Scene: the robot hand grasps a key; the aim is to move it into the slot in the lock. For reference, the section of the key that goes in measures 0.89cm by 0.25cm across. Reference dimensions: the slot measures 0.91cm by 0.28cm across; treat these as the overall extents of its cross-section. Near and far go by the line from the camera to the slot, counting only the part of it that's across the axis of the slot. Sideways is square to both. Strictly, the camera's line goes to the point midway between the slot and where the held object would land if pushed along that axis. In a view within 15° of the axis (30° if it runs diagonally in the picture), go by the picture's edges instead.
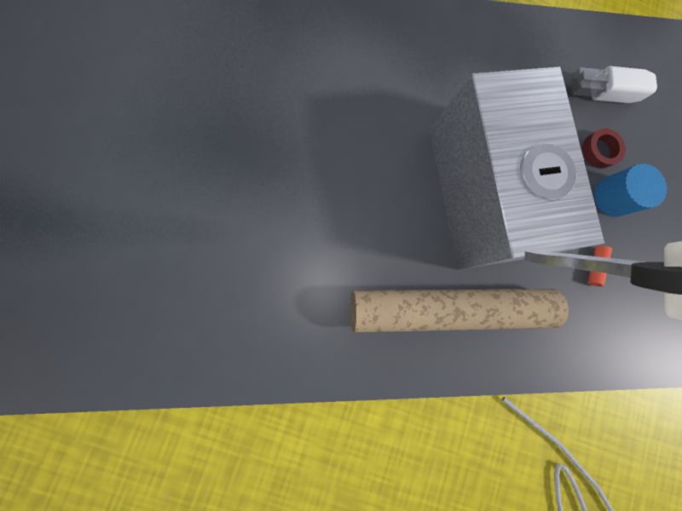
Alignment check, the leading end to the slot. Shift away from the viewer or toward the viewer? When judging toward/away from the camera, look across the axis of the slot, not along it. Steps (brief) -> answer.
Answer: Leading end at (528, 255), slot at (550, 170)
Gap along the axis ≈ 26.2 mm
Pushed straight in, it lands at (482, 265)
Its miss has a component of 100.6 px toward the viewer
Scale that way ≈ 2.43 px/mm
Offset = 100.6 / 2.43 = 41.4 mm
=> Away
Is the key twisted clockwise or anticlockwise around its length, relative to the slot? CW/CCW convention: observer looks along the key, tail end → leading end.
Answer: Clockwise
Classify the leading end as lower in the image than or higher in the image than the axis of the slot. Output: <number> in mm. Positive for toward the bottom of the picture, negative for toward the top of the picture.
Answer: 23.2
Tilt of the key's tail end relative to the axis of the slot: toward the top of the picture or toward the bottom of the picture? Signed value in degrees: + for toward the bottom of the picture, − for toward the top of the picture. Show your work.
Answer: Leading end at (528, 255)
30 mm back along its center line: (633, 268)
If it were straight, that would be at (621, 235)
The difference has a component of 35.9 px toward the bottom of the picture
At about 4.96 px/mm, that's 35.9 / 4.96 = 7.2 mm
Its tail end leans asin(7.2 / 30) = 14° that way, so its leading end points toward the top of the picture
=> 14
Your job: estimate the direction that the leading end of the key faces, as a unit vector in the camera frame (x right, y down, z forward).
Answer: [-0.21, -0.09, 0.97]
